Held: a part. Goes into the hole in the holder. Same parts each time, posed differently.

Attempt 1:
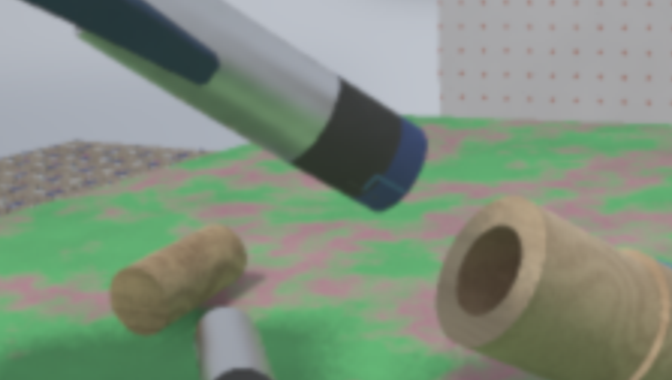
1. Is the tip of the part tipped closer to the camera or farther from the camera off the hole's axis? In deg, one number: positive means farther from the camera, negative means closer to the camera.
+1
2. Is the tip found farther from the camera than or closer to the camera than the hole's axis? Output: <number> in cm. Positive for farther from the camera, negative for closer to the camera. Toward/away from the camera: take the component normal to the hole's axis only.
+0.5
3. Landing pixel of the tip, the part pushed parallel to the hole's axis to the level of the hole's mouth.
(496, 223)
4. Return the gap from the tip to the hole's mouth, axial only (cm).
2.6 cm

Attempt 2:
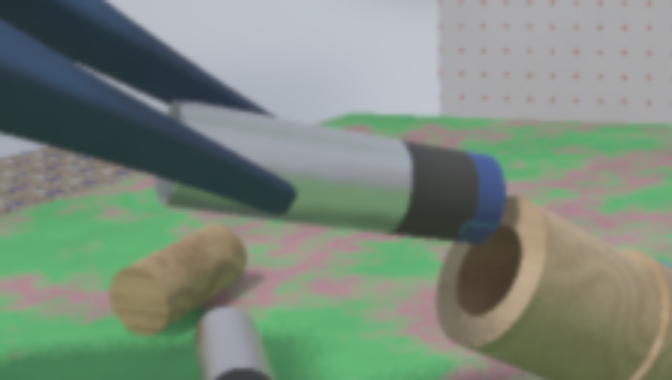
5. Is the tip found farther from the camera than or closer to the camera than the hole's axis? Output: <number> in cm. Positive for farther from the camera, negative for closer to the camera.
+0.6
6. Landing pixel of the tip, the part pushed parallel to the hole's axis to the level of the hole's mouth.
(499, 209)
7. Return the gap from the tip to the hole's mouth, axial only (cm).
0.5 cm

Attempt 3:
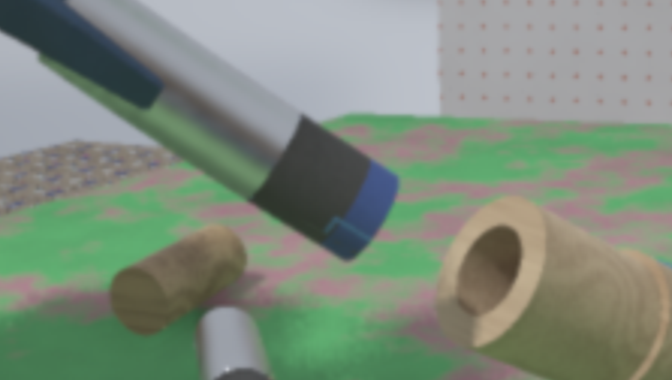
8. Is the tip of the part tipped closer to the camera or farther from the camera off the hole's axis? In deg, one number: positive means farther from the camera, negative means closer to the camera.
-13
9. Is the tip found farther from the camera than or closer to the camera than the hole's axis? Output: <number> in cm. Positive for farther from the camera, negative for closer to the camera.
-0.3
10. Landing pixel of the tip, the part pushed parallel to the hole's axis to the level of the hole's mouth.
(494, 278)
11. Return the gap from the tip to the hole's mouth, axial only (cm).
3.0 cm

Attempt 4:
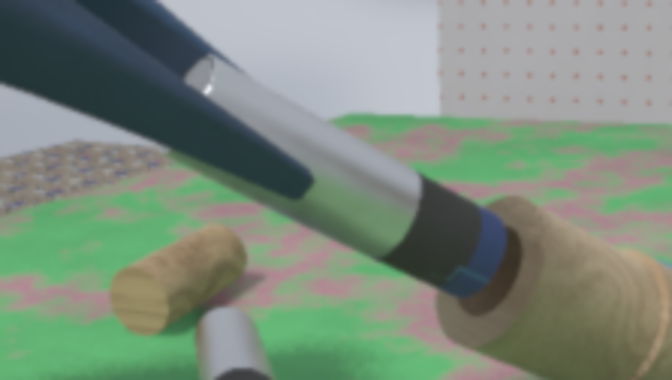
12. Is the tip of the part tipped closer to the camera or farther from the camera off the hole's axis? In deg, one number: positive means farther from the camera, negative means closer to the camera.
0
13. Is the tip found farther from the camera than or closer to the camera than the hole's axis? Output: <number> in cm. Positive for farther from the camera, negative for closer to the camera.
-0.1
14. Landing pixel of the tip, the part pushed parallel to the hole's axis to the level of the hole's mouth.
(494, 264)
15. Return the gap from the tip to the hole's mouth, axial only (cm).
0.5 cm

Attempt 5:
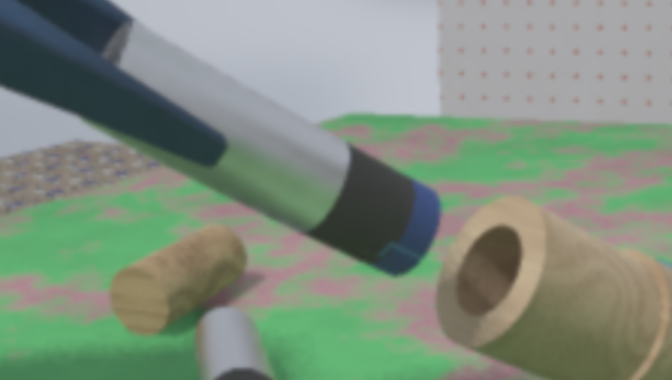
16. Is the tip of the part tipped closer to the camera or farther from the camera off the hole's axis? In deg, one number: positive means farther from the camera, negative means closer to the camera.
0
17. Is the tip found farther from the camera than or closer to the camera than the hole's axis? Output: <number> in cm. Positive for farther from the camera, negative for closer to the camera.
0.0
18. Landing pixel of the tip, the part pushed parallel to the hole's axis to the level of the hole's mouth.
(488, 270)
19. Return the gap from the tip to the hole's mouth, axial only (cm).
2.0 cm

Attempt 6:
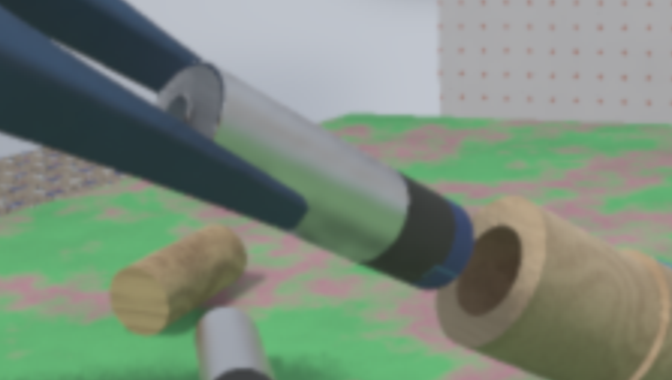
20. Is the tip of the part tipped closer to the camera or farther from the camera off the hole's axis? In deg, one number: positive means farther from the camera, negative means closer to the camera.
+18
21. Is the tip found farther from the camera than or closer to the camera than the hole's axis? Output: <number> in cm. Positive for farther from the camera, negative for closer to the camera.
+0.2
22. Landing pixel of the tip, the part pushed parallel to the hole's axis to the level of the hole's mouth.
(483, 268)
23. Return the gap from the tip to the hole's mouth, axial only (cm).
1.2 cm

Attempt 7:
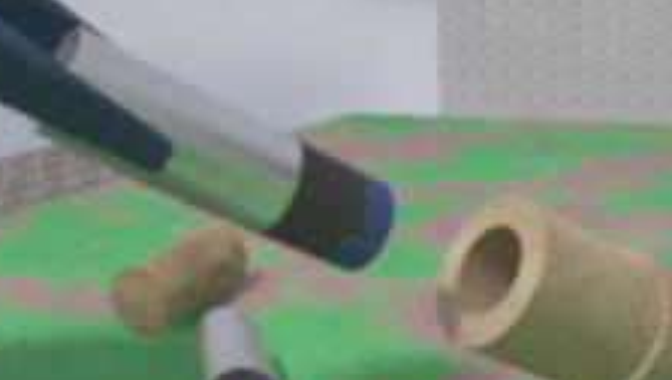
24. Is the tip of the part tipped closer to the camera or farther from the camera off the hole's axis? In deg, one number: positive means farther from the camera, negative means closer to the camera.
+4
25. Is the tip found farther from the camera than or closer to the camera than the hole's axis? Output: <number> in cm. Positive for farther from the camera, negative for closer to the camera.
+0.4
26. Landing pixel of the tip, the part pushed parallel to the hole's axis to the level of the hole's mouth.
(470, 277)
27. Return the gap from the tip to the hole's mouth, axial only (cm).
2.7 cm

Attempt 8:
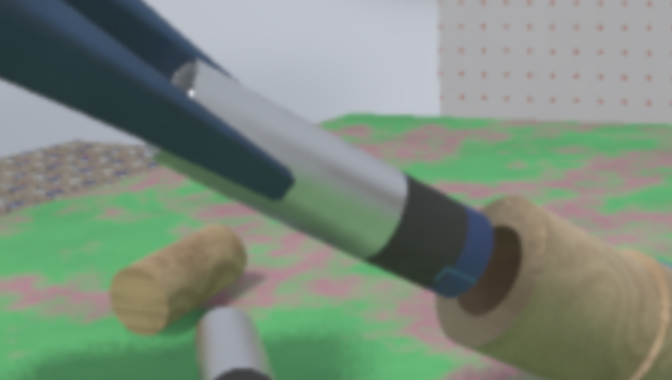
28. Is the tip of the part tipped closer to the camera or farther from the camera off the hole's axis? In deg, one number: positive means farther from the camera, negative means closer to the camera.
0
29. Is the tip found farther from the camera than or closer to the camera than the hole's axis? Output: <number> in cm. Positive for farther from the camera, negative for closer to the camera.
0.0
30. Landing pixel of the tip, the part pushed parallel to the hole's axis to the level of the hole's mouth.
(488, 267)
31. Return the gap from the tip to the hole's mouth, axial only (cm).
0.7 cm
